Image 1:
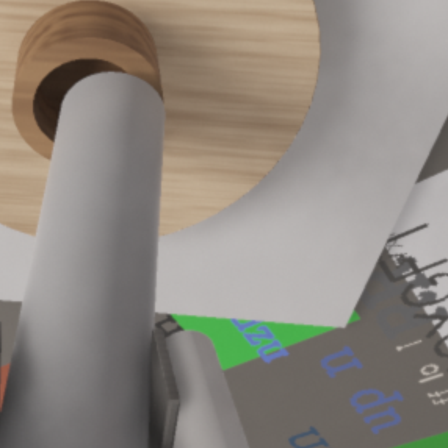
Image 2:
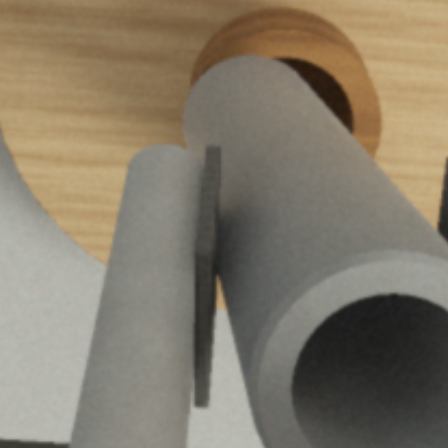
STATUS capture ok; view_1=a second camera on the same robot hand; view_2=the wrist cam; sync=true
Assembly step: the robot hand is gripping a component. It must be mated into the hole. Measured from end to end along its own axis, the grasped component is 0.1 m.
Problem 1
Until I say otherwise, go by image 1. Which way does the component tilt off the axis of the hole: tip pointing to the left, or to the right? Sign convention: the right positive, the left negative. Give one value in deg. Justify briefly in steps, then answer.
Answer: Tip at [112, 115]
50 mm back along its center line: [90, 291]
If it were straight, that would be at [120, 275]
The difference has a component of 30.8 px to the left
At about 5.94 px/mm, that's 30.8 / 5.94 = 5.2 mm
Its rear end leans asin(5.2 / 50) = 6° that way, so its tip points to the right
Answer: 6
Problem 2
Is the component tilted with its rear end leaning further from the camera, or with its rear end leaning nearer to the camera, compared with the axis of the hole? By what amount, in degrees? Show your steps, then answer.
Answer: If it were straight, the component would be seen about 32° from end-on
It's seen about 37° from end-on
Its rear end leans 37 - 32 = 5° further from the camera, so its tip points nearer to the camera
Answer: further, 5°
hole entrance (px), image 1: [86, 106]
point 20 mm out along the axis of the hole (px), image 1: [86, 160]
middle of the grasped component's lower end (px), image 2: [249, 121]
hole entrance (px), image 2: [283, 124]
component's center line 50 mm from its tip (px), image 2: [294, 207]
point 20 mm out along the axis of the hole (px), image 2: [288, 165]
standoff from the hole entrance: 1.6 mm
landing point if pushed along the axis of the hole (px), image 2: [249, 118]
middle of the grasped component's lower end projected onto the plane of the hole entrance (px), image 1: [112, 111]
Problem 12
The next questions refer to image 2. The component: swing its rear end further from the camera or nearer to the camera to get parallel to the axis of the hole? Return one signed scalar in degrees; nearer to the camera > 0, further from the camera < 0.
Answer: -5
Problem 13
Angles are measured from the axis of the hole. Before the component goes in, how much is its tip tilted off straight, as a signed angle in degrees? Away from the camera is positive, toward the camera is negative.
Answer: +5°
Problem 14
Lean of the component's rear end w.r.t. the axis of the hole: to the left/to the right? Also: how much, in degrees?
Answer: right, 6°
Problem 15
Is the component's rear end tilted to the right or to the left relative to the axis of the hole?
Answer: right
